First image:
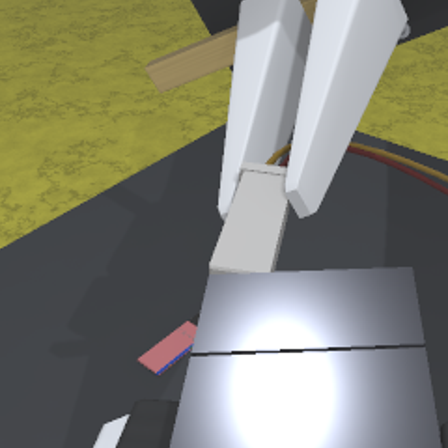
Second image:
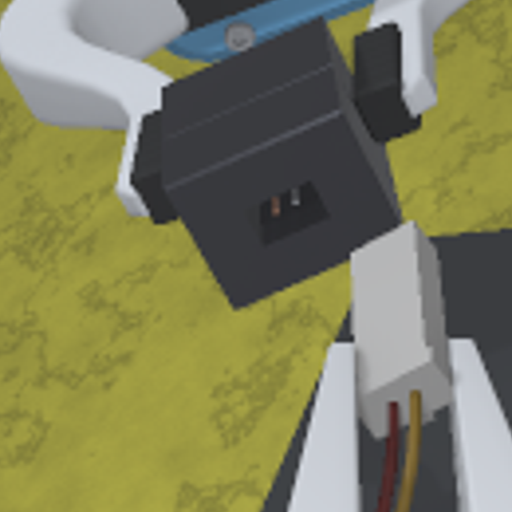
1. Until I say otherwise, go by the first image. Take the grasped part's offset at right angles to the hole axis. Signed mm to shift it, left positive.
-10.0 mm
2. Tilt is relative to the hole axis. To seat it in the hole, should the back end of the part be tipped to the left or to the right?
left
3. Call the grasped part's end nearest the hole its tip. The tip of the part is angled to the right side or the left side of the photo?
It is angled to the left side.
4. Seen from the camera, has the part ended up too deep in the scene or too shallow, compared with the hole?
Too deep
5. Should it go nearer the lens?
Yes
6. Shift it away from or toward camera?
Toward
